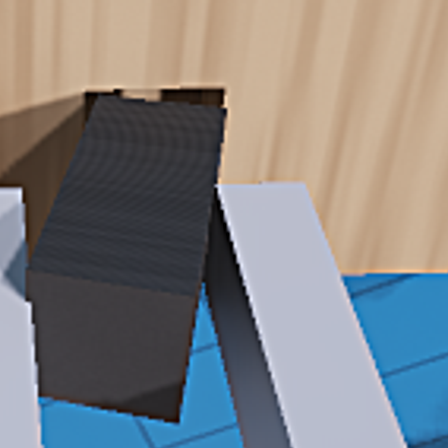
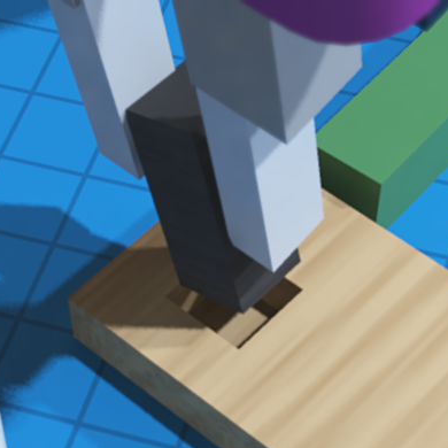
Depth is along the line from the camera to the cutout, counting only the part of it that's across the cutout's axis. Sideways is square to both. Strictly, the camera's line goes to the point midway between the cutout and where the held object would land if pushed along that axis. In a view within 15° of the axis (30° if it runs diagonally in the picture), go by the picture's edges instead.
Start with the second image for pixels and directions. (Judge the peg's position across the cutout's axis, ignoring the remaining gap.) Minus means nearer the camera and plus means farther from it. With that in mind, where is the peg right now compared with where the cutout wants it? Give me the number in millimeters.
+1 mm
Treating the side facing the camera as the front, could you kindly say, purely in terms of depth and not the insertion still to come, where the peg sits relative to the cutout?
Behind it
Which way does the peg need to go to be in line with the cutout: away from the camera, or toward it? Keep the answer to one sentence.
It needs to go toward the camera.
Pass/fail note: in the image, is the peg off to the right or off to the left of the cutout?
Off to the right
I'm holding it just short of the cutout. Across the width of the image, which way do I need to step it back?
To the left.
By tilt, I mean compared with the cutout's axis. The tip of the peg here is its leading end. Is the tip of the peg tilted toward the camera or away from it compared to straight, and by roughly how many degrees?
Toward the camera, 12°
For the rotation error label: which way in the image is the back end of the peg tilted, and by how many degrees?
Left, 13°
